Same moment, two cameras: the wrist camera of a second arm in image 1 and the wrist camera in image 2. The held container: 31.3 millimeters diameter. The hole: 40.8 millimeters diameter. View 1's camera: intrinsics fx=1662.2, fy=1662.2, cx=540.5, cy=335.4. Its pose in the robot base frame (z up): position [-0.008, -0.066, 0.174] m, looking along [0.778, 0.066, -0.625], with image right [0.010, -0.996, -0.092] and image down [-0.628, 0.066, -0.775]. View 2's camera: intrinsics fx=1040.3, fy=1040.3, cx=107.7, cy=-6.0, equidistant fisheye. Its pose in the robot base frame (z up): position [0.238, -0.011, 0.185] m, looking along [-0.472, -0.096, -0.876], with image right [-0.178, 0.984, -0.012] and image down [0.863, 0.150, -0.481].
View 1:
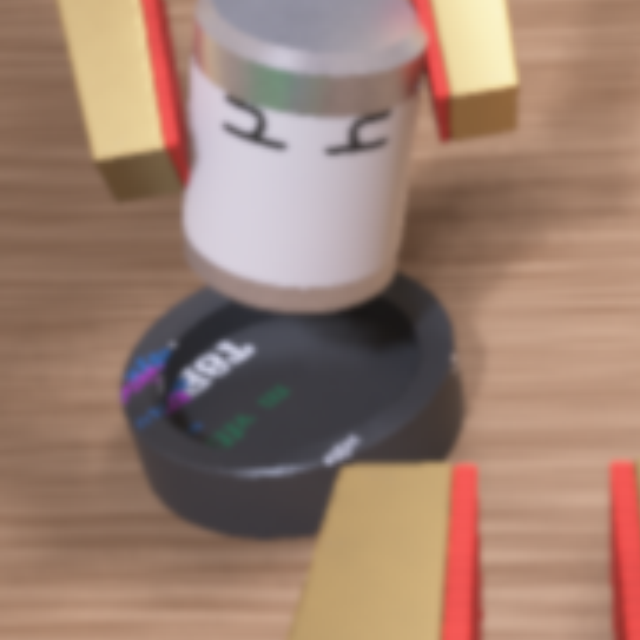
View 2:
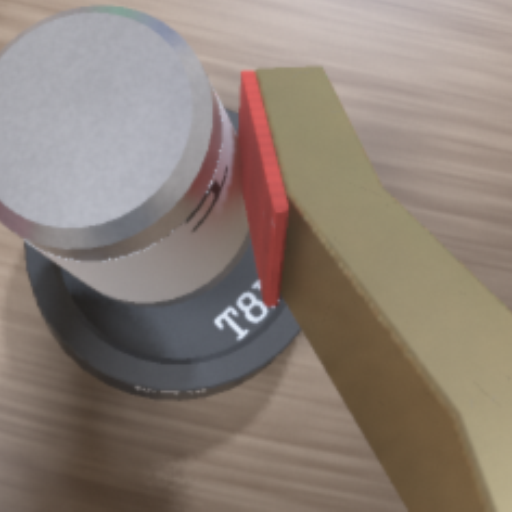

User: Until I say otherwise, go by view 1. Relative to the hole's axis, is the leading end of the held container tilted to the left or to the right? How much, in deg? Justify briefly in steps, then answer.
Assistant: Leading end at (290, 260)
30 mm back along its center line: (307, 80)
If it were straight, that would be at (249, 84)
The difference has a component of 57.6 px to the right
At about 7.32 px/mm, that's 57.6 / 7.32 = 7.9 mm
Its tail end leans asin(7.9 / 30) = 15° that way, so its leading end points to the left
Final answer: 15° left

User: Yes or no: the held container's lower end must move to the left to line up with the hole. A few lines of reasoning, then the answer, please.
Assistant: Leading end at (290, 260), hole at (287, 356)
Gap along the axis ≈ 17.6 mm
Pushed straight in, it lands at (311, 351)
Its miss has a component of 24.1 px to the right
Scale that way ≈ 6.52 px/mm
Offset = 24.1 / 6.52 = 3.7 mm
Final answer: Yes
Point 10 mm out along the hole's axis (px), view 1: (275, 305)
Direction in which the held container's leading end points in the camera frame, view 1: [-0.17, 0.80, 0.57]
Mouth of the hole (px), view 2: (177, 239)
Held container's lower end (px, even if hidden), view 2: (159, 209)
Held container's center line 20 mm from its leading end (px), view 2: (125, 170)
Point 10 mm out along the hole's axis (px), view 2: (180, 223)
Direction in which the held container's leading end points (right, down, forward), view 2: [0.27, 0.45, 0.85]
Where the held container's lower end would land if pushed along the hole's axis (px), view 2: (155, 240)

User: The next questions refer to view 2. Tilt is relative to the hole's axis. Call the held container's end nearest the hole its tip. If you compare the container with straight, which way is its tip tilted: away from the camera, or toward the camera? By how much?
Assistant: Away from the camera, 3 degrees

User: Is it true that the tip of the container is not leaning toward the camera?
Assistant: Yes
